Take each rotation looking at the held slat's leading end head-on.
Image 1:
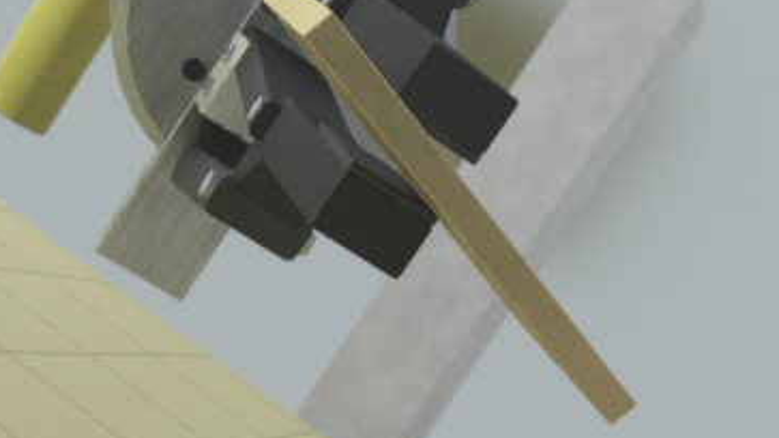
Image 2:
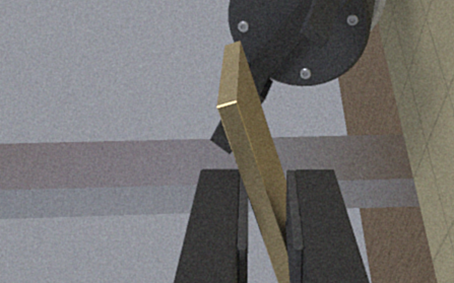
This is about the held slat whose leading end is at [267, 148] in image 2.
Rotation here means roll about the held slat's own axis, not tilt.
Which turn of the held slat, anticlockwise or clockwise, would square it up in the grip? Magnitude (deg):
17° anticlockwise
